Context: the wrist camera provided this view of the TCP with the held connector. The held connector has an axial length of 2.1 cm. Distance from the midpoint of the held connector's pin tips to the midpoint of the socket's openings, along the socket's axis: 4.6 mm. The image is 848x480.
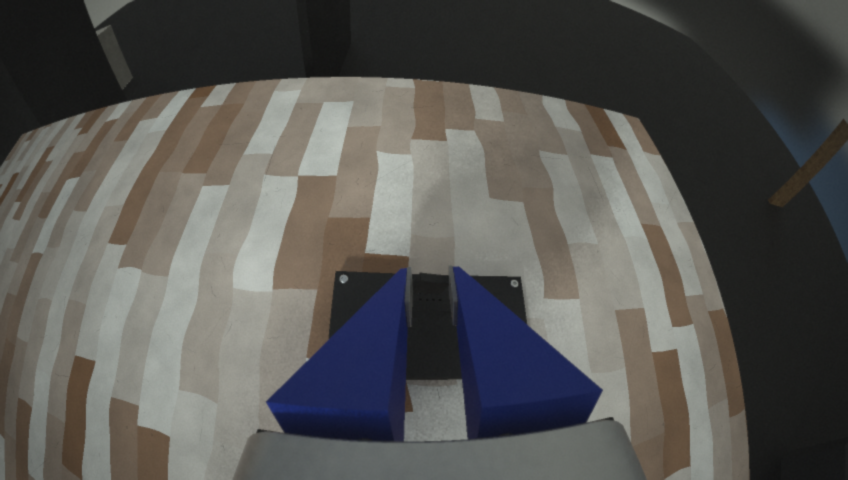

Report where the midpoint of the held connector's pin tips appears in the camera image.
[422, 293]
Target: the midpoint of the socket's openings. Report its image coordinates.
[430, 299]
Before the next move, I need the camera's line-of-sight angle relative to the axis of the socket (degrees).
22
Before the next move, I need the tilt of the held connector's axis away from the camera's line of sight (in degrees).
27
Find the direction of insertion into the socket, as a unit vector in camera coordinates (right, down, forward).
[-0.10, 0.51, 0.85]
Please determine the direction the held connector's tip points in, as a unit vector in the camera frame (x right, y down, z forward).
[-0.29, 0.50, 0.82]
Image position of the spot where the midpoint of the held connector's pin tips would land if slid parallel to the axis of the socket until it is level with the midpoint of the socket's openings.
[421, 297]
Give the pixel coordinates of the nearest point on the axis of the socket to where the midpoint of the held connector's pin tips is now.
[431, 296]
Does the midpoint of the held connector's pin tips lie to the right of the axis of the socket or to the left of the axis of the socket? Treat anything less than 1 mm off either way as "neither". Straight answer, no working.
left
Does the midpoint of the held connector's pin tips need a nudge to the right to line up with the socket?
yes
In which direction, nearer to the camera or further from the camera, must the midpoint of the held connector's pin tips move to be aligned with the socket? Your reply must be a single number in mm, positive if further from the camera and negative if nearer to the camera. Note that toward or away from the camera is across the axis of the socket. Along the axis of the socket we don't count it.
-0.1
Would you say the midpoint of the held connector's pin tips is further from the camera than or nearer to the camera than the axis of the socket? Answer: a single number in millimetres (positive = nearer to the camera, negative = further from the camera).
-0.1
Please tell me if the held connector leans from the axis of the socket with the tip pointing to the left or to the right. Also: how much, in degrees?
11° left
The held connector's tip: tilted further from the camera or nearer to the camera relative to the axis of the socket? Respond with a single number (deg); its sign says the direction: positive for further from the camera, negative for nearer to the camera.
-3
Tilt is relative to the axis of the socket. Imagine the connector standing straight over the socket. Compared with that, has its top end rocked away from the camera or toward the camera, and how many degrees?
Away from the camera, 3 degrees.
